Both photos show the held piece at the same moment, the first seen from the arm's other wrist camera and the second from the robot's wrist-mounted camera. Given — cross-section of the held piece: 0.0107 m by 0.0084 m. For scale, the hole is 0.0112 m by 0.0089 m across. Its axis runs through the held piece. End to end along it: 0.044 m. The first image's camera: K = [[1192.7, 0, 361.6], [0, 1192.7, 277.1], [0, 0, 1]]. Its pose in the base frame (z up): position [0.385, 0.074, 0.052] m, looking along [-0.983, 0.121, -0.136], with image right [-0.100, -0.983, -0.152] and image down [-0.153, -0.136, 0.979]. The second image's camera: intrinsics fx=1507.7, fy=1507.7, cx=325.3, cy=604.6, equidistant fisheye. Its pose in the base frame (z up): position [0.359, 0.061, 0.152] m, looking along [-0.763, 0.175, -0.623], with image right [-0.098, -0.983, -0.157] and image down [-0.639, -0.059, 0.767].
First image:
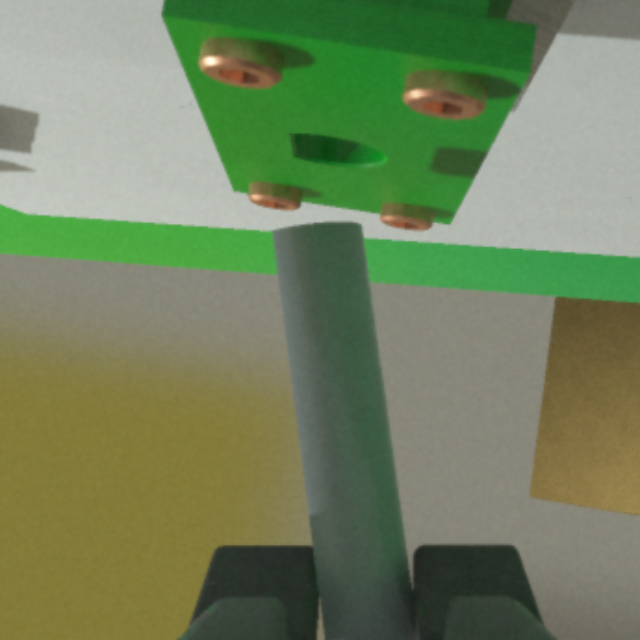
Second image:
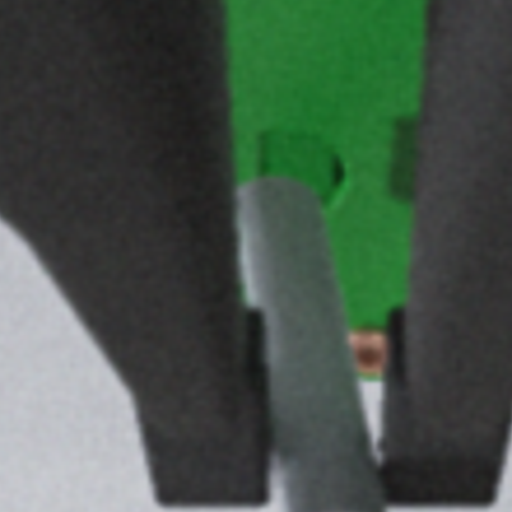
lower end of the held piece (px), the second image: (270, 219)
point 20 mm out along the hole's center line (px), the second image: (254, 293)
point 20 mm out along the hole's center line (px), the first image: (295, 353)
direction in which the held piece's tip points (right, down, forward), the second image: [-0.13, -0.78, 0.61]
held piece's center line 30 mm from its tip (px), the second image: (306, 432)
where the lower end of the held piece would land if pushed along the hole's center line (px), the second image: (285, 173)
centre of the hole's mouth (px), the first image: (328, 151)
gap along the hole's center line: 8.4 mm
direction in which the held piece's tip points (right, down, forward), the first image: [-0.14, -0.98, 0.12]
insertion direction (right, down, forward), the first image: [0.15, -0.98, 0.14]
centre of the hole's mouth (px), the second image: (292, 174)
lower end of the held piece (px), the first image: (307, 233)
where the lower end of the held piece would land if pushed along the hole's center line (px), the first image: (320, 150)
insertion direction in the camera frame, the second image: [0.16, -0.77, 0.62]
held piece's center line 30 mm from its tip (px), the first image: (348, 545)
